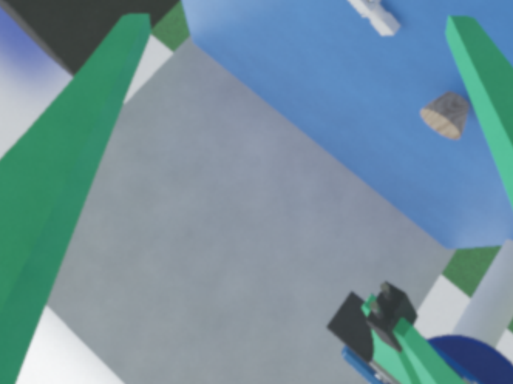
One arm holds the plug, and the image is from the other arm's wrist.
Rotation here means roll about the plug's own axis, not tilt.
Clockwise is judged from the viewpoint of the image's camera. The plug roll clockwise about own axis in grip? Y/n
no
